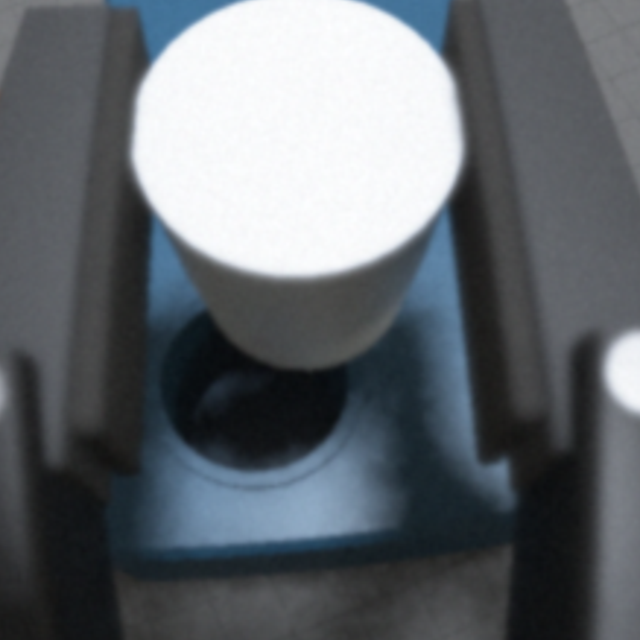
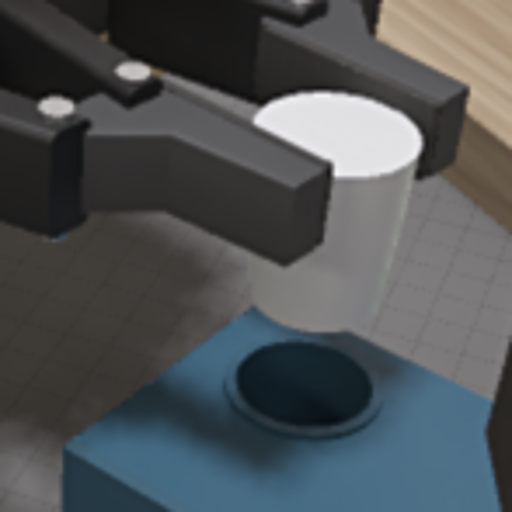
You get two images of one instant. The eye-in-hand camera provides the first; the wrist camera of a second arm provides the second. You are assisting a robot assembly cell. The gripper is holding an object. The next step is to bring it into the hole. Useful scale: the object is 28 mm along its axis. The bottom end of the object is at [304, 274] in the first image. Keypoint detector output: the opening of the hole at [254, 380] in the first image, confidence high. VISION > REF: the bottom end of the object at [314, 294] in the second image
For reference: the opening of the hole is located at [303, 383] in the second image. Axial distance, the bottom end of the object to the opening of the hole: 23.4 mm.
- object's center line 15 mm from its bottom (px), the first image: [301, 204]
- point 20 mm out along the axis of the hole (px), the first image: [241, 322]
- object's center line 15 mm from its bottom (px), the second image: [325, 211]
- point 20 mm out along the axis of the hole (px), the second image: [318, 285]
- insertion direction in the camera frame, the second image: [-0.06, 0.79, 0.62]
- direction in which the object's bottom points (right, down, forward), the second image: [-0.05, 0.79, 0.61]
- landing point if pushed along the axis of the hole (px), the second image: [296, 410]
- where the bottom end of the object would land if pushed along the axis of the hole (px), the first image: [307, 350]

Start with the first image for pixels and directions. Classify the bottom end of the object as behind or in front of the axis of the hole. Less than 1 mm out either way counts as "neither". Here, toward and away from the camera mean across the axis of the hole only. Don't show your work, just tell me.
behind

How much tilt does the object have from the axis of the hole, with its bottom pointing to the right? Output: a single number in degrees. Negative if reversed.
0

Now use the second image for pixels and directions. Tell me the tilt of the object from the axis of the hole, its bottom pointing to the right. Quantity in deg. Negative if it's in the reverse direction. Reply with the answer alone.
0
